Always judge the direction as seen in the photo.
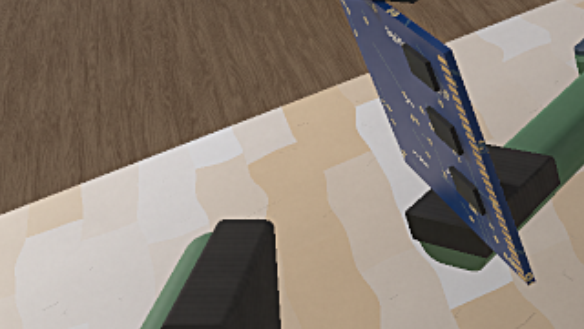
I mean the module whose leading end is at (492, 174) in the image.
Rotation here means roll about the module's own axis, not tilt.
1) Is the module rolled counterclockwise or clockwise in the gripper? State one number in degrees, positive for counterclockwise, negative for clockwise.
4
